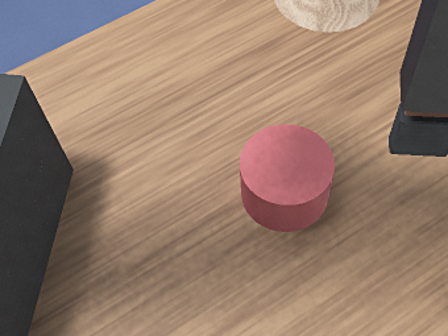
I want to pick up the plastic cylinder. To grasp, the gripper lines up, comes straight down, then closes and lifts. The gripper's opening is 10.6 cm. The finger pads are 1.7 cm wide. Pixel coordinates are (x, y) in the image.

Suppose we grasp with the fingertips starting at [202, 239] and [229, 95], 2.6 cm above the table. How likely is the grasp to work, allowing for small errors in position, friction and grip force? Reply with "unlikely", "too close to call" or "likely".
unlikely
